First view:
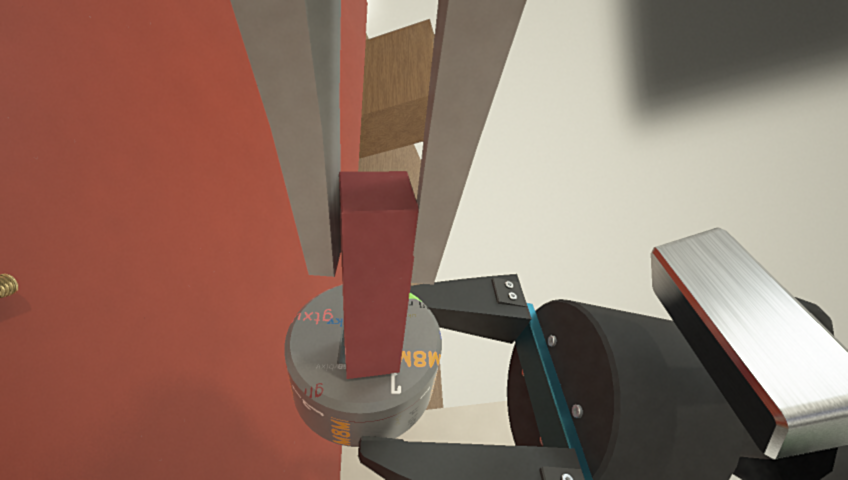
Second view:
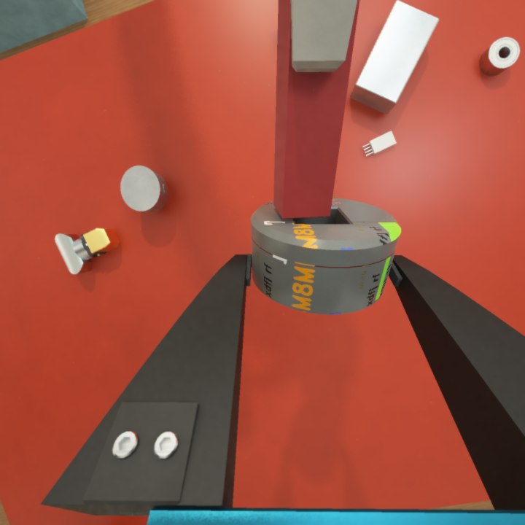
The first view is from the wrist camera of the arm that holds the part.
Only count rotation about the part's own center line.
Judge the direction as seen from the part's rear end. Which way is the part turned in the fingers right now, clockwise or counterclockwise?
counterclockwise

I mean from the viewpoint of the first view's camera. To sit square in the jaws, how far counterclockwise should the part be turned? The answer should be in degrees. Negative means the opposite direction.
-12

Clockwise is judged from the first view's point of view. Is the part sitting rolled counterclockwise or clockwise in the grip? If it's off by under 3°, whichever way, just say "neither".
counterclockwise

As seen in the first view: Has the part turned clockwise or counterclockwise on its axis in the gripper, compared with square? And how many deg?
12° counterclockwise
